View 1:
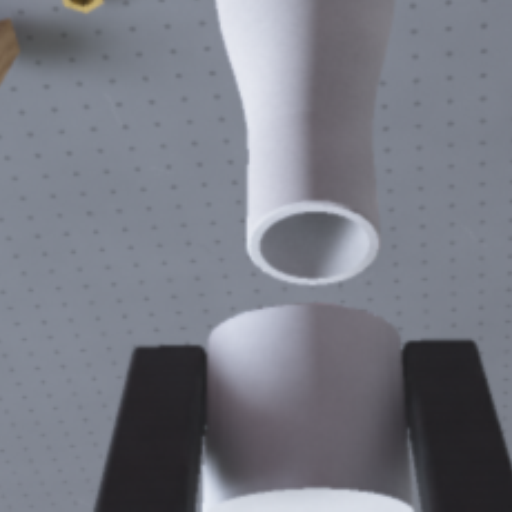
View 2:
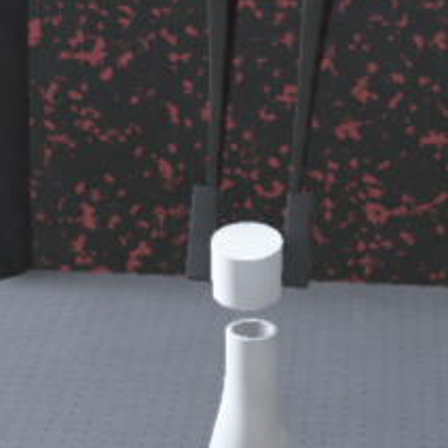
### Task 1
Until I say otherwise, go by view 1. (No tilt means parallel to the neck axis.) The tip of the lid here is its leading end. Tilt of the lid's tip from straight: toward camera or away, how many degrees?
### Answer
Toward, 11°
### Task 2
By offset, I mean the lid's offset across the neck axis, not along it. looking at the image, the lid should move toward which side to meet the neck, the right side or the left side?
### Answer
the right side
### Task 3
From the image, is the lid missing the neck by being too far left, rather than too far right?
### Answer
Yes
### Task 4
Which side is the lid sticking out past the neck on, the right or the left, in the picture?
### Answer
left
